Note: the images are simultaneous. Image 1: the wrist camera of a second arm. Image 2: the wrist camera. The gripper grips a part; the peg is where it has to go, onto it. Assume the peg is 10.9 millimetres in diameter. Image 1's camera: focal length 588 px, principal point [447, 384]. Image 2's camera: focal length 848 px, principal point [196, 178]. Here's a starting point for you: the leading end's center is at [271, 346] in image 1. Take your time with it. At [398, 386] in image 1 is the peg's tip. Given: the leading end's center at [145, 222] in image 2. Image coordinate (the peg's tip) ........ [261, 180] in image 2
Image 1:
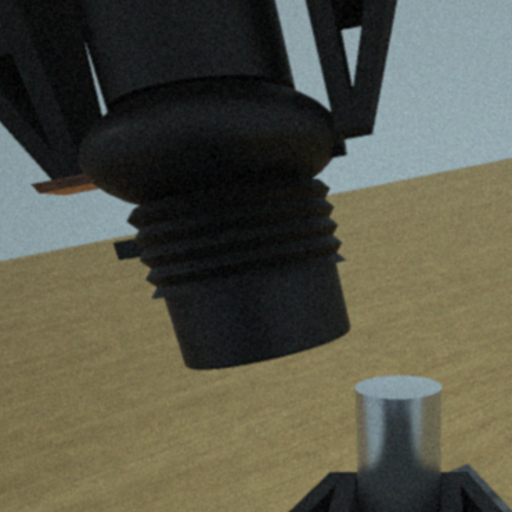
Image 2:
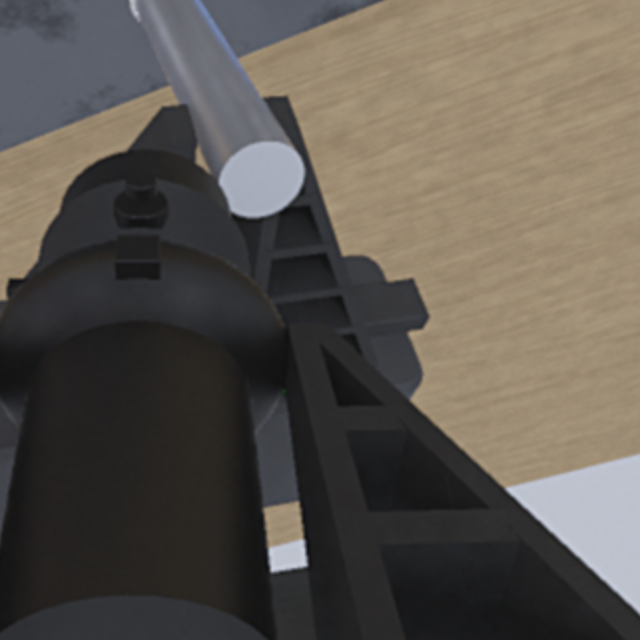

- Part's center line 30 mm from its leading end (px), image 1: [198, 76]
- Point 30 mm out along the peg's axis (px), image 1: [396, 127]
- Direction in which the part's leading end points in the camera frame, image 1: [0.18, 0.95, 0.27]
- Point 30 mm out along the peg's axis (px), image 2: [354, 351]
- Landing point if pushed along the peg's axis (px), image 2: [138, 197]
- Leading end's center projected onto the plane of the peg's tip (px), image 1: [273, 387]

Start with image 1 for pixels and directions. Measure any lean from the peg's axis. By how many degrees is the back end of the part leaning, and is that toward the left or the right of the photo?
11°, toward the left.
